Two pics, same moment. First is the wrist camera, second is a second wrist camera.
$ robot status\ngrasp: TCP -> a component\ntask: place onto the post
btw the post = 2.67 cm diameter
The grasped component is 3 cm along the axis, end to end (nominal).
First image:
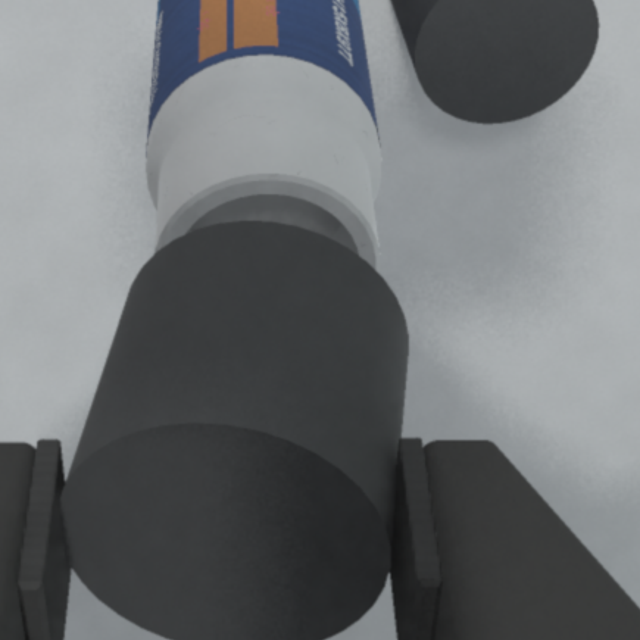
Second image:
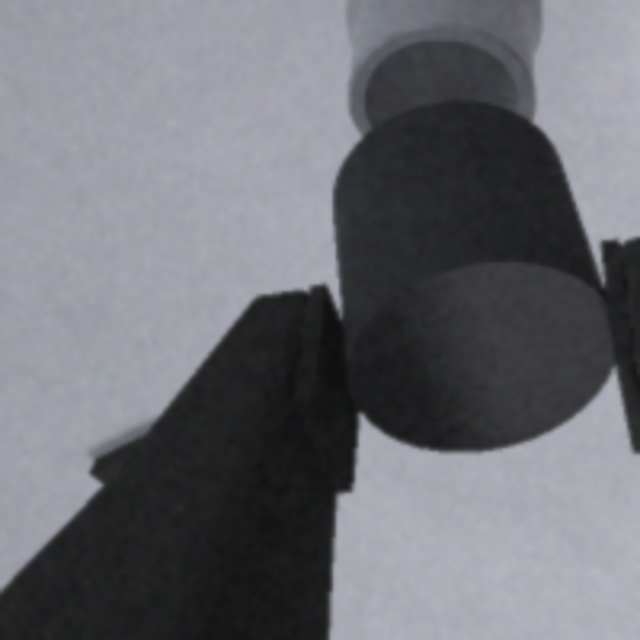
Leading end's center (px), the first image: (265, 337)
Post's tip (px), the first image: (267, 271)
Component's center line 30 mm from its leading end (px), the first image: (222, 544)
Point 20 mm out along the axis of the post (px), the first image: (271, 384)
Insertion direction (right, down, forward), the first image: [-0.02, -0.65, 0.76]
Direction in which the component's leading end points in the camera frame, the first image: [0.13, -0.64, 0.75]
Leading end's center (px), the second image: (449, 196)
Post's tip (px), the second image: (442, 104)
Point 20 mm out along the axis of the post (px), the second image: (439, 198)
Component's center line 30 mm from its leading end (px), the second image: (485, 362)
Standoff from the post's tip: 16.0 mm
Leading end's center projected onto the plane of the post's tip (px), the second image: (451, 122)
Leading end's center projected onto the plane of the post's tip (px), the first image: (262, 248)
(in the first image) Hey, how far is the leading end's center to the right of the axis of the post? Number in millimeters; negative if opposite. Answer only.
-0.5
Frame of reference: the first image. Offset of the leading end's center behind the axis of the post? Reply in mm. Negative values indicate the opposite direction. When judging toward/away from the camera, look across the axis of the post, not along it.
-3.3
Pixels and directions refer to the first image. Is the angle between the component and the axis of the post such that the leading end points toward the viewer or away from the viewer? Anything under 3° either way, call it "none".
none
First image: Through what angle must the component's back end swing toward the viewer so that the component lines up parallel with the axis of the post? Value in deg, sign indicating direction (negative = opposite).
-1
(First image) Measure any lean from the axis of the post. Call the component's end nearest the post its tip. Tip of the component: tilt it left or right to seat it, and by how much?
Left by 9°
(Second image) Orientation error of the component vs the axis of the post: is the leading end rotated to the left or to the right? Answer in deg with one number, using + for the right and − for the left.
-8
